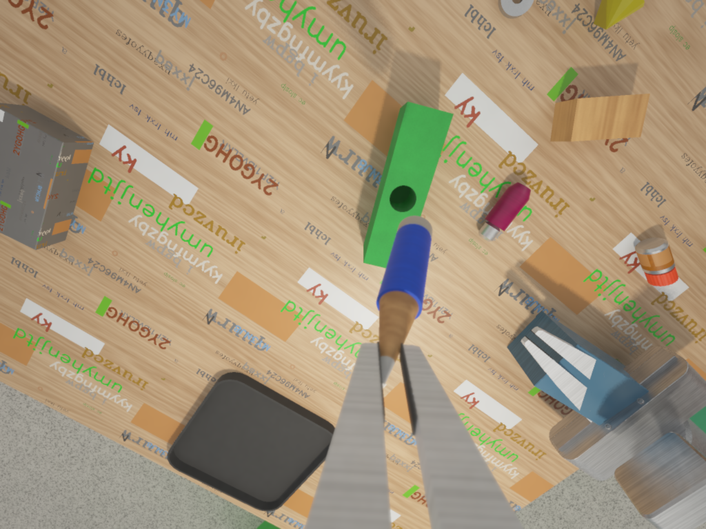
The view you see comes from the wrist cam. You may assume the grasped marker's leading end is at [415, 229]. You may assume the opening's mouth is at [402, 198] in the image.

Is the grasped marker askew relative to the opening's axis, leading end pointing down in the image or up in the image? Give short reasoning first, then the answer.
Leading end at [415, 229]
50 mm back along its center line: [401, 292]
If it were straight, that would be at [435, 262]
The difference has a component of 33.6 px down in the image
At about 2.35 px/mm, that's 33.6 / 2.35 = 14.3 mm
Its back end leans asin(14.3 / 50) = 17° that way, so its leading end points up in the image
=> Up
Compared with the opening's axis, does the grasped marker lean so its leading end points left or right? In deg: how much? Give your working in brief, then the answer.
Leading end at [415, 229]
50 mm back along its center line: [401, 292]
If it were straight, that would be at [435, 262]
The difference has a component of 29.5 px left
At about 2.56 px/mm, that's 29.5 / 2.56 = 11.5 mm
Its back end leans asin(11.5 / 50) = 13° that way, so its leading end points right
=> Right, 13°
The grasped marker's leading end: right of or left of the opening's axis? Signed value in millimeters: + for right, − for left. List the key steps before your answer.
Leading end at [415, 229], opening at [402, 198]
Gap along the axis ≈ 74.9 mm
Pushed straight in, it lands at [399, 204]
Its miss has a component of 2.7 px left
Scale that way ≈ 1.37 px/mm
Offset = 2.7 / 1.37 = 2.0 mm
=> -2.0
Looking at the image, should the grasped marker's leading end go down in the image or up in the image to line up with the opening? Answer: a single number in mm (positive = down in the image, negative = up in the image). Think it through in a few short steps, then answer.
Leading end at [415, 229], opening at [402, 198]
Gap along the axis ≈ 74.9 mm
Pushed straight in, it lands at [399, 204]
Its miss has a component of 5.5 px down in the image
Scale that way ≈ 1.37 px/mm
Offset = 5.5 / 1.37 = 4.0 mm
=> -4.0
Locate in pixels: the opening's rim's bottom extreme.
[402, 212]
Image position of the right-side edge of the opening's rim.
[416, 199]
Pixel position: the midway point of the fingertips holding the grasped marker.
[389, 349]
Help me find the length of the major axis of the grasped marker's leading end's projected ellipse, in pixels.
31 px
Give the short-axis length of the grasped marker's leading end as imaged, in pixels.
26 px
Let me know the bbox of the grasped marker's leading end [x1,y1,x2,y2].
[400, 216, 430, 242]
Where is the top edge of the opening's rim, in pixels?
[403, 185]
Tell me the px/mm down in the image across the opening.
1.4
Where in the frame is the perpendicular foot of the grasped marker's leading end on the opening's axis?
[419, 222]
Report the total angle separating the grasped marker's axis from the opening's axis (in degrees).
22°
